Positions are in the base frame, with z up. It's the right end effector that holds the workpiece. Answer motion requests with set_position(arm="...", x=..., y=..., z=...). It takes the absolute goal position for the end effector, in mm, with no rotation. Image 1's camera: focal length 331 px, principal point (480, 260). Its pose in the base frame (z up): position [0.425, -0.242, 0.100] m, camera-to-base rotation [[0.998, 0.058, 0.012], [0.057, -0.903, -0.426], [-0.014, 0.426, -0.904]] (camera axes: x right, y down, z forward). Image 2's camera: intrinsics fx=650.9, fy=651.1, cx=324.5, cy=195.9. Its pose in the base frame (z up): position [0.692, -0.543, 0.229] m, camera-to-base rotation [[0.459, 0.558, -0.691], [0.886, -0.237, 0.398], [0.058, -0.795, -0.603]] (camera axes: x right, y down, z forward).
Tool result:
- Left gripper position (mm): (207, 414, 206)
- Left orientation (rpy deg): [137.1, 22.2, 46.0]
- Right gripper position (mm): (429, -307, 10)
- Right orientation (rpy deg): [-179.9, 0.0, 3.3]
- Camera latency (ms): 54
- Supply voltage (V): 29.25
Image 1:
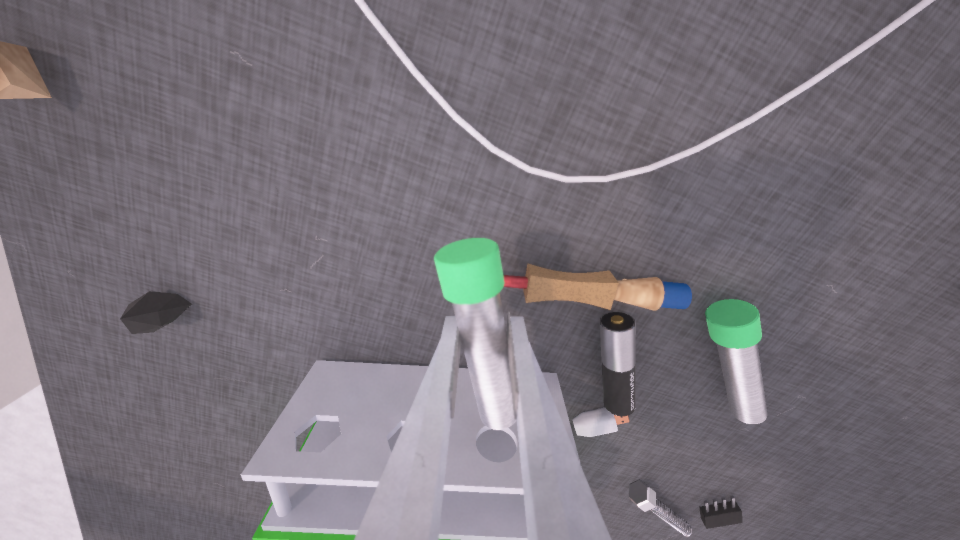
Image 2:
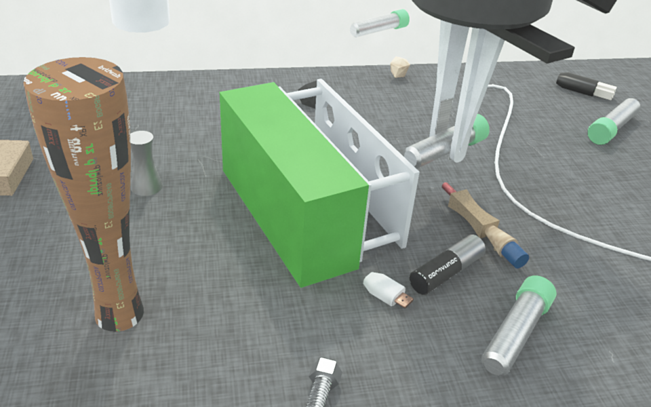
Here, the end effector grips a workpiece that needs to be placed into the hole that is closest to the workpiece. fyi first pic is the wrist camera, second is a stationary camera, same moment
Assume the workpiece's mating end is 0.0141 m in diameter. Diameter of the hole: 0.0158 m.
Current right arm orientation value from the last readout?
[-179.9, 0.0, 3.3]
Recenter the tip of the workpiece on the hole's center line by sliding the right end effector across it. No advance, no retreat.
set_position(arm="right", x=429, y=-307, z=8)
